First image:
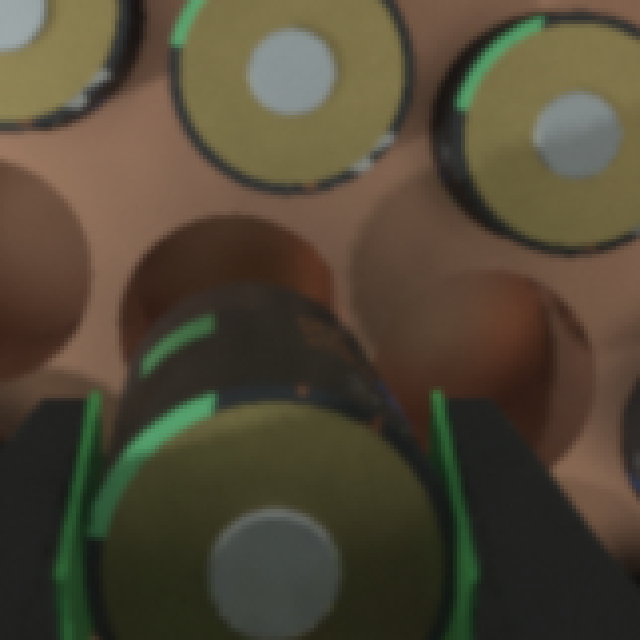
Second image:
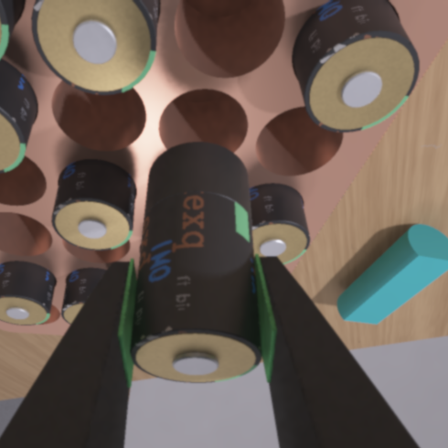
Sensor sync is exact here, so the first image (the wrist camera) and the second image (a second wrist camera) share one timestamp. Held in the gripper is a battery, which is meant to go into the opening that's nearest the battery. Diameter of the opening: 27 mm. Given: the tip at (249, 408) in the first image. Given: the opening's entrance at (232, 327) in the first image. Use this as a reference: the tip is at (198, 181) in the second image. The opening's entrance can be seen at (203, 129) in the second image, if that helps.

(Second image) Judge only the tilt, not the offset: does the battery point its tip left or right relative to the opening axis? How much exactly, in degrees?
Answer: Right, 2 degrees
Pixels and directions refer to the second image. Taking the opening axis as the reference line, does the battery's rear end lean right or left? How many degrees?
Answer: Left, 2 degrees
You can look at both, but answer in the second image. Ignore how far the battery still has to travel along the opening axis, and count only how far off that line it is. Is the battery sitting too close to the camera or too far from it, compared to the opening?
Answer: Too close
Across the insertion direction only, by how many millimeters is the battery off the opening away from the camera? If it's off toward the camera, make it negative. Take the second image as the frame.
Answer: -4.0 mm
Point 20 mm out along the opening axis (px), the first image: (229, 359)
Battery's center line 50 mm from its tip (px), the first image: (273, 570)
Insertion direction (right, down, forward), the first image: [-0.01, -0.13, 0.99]
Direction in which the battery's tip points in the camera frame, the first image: [-0.04, -0.13, 0.99]
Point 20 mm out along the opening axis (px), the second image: (205, 176)
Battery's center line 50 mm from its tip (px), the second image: (195, 360)
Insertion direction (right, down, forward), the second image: [-0.02, -0.83, 0.56]
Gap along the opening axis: 25.9 mm
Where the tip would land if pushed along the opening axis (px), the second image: (195, 118)
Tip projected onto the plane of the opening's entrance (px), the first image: (250, 359)
